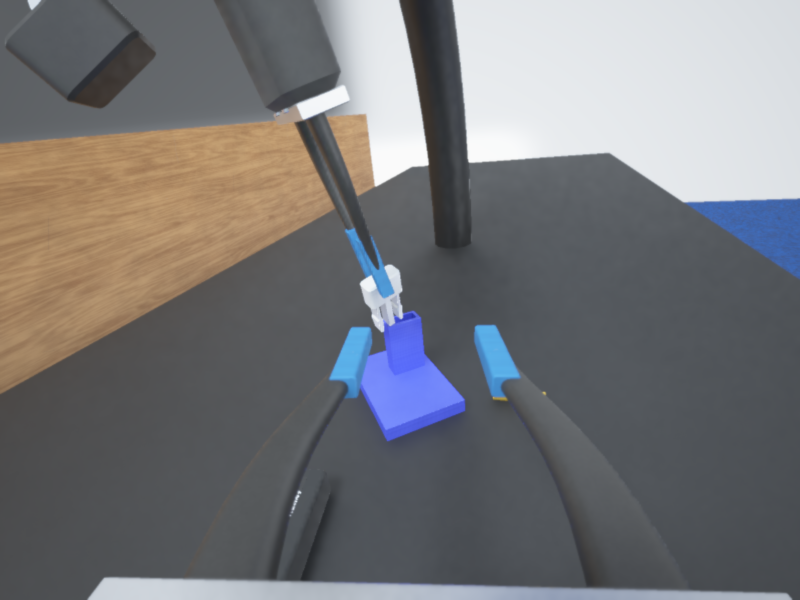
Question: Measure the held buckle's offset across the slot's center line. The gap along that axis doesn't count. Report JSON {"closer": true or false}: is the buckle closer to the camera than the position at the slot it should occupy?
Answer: {"closer": true}
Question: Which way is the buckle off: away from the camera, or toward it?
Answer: toward
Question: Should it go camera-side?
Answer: No.
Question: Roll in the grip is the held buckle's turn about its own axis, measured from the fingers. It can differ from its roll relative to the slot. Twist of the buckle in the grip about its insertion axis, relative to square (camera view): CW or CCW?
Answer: CCW
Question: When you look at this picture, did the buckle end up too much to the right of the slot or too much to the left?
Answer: left
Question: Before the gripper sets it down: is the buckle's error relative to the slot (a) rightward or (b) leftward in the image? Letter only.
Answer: b
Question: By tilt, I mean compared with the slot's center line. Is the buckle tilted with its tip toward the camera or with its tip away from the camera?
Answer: It's tilted 21.4° with its tip away from the camera.
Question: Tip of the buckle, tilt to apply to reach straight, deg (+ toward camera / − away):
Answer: 21.4°
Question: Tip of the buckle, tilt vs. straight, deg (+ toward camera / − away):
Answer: -21.4°
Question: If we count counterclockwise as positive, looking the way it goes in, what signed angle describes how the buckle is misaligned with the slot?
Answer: 14.7°
